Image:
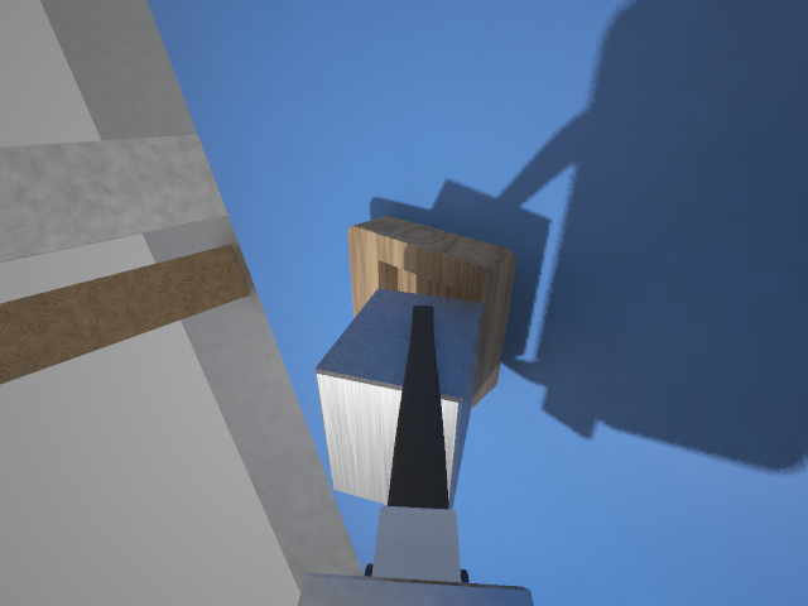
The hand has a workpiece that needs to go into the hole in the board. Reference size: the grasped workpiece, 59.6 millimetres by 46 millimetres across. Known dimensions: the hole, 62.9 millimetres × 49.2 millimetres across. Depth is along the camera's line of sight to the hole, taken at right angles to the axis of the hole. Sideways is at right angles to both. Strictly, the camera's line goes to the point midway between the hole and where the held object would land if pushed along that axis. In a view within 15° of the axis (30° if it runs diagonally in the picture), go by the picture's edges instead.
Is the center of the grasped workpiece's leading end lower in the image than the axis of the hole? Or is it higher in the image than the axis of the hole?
Lower
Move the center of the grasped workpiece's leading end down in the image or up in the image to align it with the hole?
Up
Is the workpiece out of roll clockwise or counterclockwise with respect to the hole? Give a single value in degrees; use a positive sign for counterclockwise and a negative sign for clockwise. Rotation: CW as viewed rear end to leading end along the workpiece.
0
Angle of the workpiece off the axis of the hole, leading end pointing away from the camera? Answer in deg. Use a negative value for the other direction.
19
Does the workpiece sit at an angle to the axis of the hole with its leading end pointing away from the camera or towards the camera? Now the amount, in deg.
Away, 19°
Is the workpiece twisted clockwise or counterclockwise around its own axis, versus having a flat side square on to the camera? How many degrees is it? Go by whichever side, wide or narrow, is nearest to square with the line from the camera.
Counterclockwise, 16°
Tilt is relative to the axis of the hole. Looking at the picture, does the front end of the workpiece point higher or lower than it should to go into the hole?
higher
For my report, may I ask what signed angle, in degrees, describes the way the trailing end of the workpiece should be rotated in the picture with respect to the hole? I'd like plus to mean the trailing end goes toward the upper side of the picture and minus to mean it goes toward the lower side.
+19°
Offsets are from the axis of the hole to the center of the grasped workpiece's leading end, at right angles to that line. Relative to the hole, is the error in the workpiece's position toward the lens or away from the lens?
Toward the lens
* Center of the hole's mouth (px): (411, 327)
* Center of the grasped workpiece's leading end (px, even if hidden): (427, 350)
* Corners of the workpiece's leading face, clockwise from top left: (380, 289), (481, 303), (469, 406), (384, 388)
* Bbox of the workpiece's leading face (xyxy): [380, 289, 481, 406]
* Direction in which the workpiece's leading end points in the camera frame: [0.29, -0.47, 0.83]
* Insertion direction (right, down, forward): [0.69, -0.35, 0.63]
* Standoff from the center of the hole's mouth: 13.6 mm
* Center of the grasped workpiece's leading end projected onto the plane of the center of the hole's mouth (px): (445, 338)
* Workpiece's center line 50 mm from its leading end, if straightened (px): (342, 408)
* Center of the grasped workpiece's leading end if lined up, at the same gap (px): (393, 337)
